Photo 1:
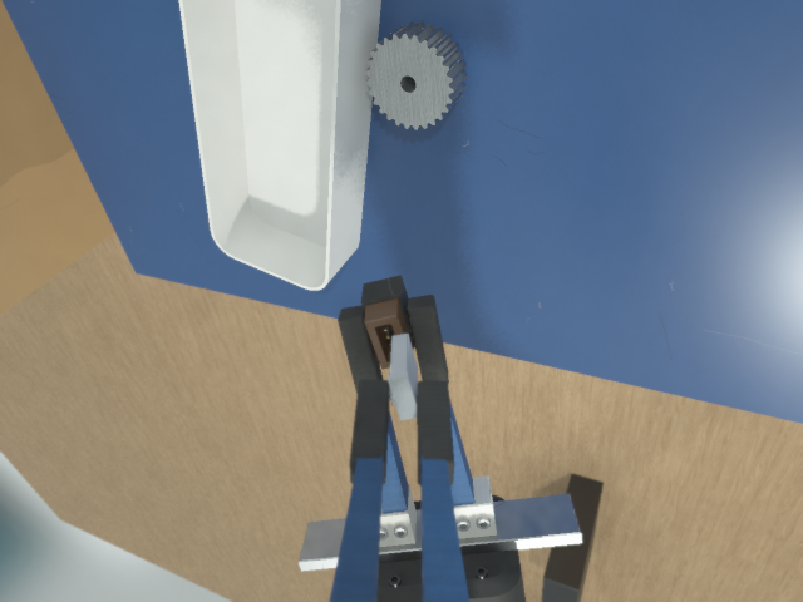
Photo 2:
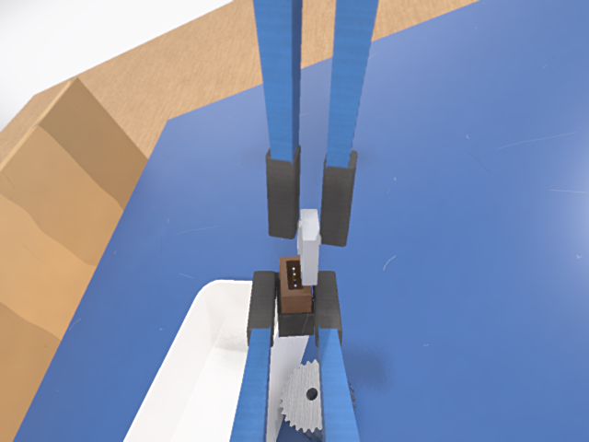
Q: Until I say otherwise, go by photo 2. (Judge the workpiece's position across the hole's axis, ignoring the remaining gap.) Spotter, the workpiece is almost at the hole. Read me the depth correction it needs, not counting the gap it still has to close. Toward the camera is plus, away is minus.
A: -1.5 mm
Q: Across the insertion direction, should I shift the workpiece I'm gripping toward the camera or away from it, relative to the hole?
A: I should shift it away from the camera.
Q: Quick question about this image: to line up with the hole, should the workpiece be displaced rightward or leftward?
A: It should be displaced leftward.
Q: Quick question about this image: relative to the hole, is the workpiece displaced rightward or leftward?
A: It's displaced rightward.
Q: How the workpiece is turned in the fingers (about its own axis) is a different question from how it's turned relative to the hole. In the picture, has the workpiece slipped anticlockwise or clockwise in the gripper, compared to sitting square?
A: anticlockwise
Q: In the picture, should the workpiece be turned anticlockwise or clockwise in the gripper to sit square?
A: clockwise
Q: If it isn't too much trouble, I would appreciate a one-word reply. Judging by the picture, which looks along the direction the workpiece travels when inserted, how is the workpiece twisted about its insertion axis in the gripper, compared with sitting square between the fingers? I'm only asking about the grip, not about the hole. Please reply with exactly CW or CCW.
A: CCW
